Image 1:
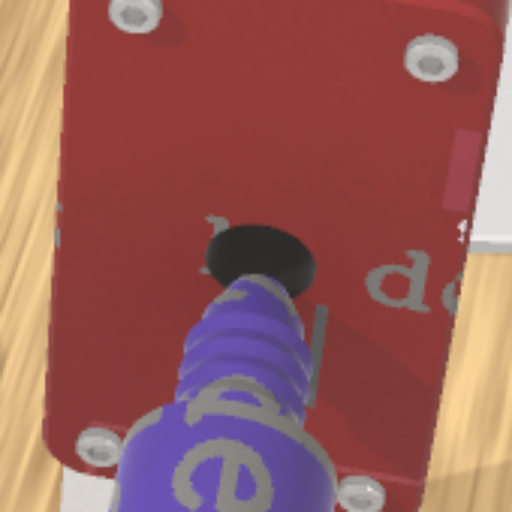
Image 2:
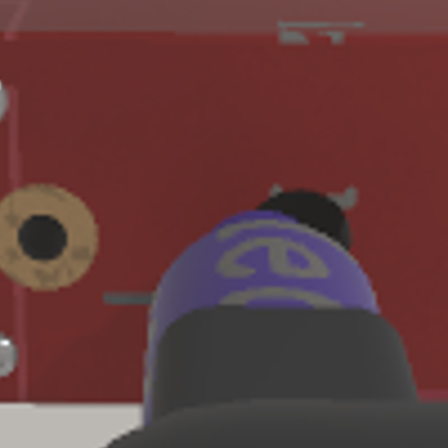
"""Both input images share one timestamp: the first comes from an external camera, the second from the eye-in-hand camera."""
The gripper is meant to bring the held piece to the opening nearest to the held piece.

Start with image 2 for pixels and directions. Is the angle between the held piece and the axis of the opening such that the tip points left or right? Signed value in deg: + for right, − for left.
0.0
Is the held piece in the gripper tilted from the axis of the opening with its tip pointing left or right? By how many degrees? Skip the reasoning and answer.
0.0°
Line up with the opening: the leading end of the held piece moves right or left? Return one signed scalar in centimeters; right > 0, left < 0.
0.37
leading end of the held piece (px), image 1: [259, 294]
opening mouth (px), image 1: [260, 263]
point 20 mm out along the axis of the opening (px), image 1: [227, 450]
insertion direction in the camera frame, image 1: [0.20, -0.59, 0.78]
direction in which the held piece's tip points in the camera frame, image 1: [0.20, -0.59, 0.78]
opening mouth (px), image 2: [297, 241]
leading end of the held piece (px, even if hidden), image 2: [255, 243]
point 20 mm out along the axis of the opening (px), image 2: [311, 331]
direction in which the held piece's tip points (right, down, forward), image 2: [0.07, -0.49, 0.87]
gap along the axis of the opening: 0.01 cm
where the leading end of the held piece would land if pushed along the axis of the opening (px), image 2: [255, 243]
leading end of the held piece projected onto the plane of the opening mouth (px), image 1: [259, 292]
